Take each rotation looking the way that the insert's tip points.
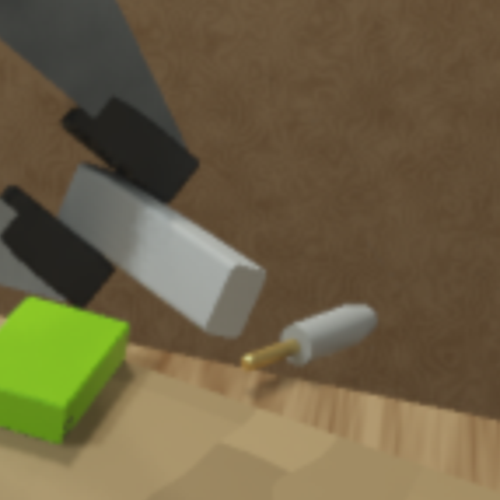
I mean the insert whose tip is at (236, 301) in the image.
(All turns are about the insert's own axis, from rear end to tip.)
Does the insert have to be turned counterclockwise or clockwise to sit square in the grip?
Counterclockwise

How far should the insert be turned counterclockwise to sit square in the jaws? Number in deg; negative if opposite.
20.5
